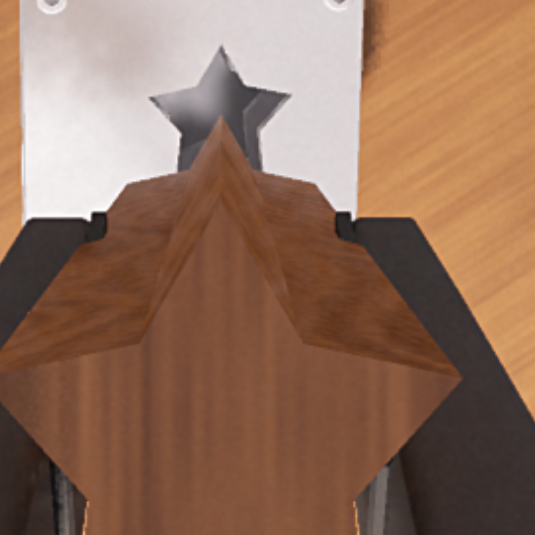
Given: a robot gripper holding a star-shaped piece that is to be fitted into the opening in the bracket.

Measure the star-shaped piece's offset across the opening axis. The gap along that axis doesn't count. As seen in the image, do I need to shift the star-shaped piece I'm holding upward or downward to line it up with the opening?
downward
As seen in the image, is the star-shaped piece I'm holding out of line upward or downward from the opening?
upward
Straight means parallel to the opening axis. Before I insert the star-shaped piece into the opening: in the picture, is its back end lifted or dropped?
Lifted
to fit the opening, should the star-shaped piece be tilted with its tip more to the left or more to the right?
left
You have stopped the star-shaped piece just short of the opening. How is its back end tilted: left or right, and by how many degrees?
Left, 10°
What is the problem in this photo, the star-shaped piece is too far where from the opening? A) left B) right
A
